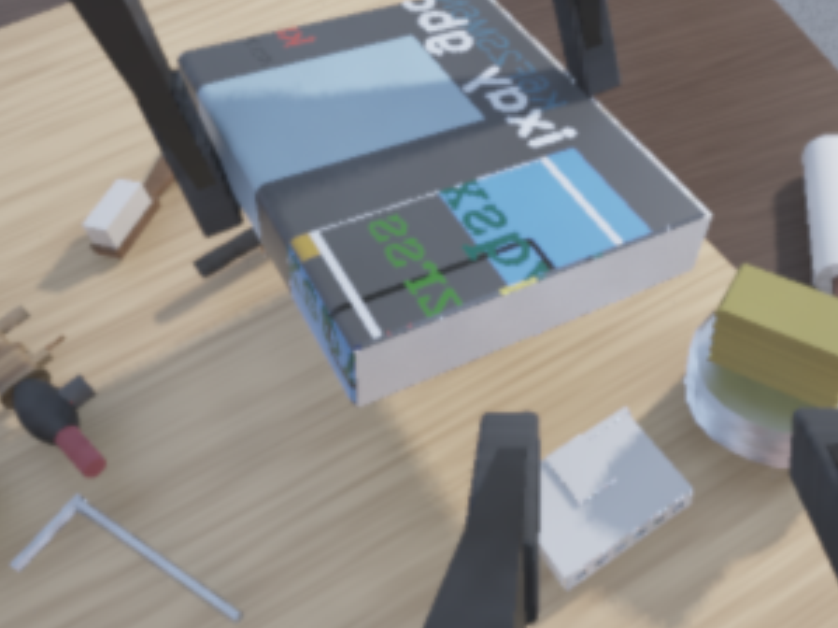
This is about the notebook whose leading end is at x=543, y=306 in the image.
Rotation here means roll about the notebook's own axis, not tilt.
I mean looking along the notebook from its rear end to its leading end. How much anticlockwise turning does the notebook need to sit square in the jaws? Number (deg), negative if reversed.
-13.3

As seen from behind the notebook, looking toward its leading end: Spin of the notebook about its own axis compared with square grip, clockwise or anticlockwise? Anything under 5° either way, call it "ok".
anticlockwise

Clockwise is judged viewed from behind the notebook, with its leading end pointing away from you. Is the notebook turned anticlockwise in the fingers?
yes
